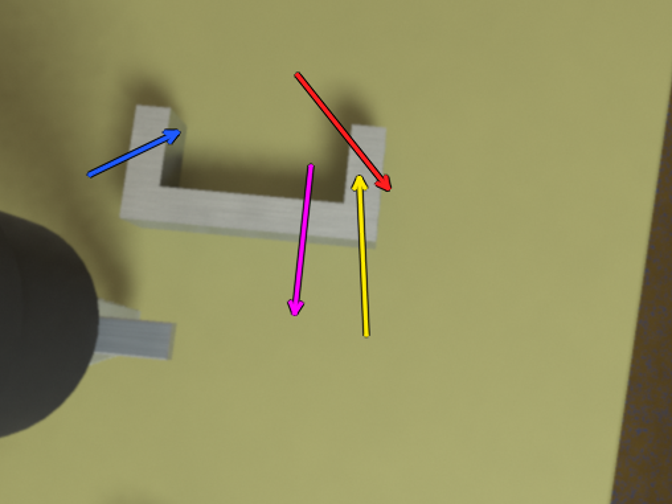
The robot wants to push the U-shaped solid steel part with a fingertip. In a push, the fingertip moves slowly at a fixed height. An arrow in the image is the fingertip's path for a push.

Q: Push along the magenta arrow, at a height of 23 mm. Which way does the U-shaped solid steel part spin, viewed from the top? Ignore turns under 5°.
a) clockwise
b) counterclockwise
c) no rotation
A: a
